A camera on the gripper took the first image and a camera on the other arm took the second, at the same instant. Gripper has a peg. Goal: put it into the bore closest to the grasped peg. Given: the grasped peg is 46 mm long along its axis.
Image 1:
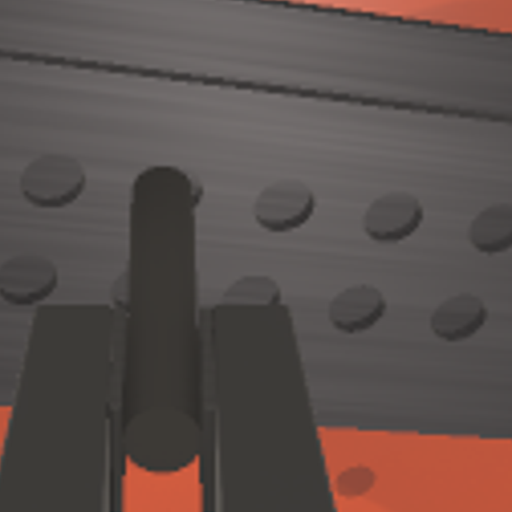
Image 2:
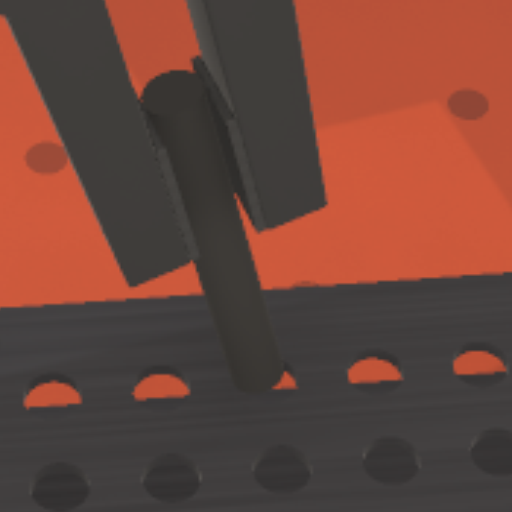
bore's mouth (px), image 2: [268, 380]
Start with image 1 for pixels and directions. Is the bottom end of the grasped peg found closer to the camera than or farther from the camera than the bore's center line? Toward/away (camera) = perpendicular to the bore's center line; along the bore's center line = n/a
closer
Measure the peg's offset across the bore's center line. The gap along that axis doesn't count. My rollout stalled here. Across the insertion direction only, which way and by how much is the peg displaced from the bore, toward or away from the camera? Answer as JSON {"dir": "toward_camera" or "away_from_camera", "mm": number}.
{"dir": "toward_camera", "mm": 1.2}
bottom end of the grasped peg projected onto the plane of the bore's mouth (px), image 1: [160, 188]
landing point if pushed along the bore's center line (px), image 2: [257, 377]
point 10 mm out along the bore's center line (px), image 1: [189, 247]
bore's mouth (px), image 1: [171, 194]
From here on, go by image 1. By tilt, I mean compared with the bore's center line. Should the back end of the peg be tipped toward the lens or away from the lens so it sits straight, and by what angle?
Away from the lens, 11°
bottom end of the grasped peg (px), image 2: [257, 372]
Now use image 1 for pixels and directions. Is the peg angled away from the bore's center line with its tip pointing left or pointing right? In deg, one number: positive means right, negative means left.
8
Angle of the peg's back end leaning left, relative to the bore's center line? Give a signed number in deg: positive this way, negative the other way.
8
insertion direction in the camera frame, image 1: [-0.19, -0.52, 0.83]
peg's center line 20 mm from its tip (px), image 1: [162, 286]
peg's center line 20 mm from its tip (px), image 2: [223, 261]
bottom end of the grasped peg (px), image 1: [162, 193]
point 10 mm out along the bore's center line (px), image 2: [271, 330]
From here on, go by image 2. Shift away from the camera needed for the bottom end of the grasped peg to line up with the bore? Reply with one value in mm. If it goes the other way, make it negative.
-0.4
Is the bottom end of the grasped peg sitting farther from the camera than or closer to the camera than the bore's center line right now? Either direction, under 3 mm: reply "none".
none
